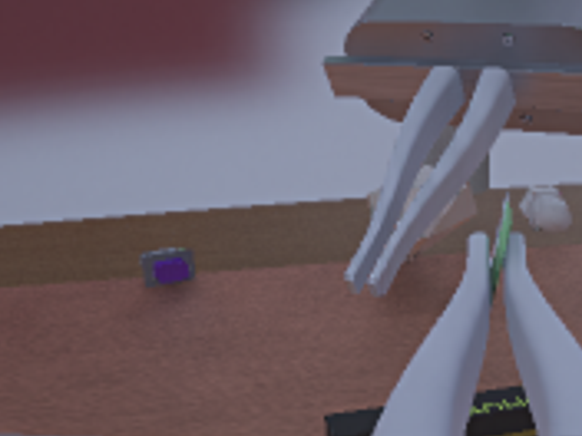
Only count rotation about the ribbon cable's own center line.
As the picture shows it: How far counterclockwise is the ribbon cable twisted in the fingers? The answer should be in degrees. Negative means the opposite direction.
-14.6
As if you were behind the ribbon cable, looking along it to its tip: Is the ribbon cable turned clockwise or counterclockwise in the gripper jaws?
clockwise
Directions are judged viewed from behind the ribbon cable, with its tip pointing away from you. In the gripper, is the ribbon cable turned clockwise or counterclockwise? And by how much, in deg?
clockwise, 14.6°
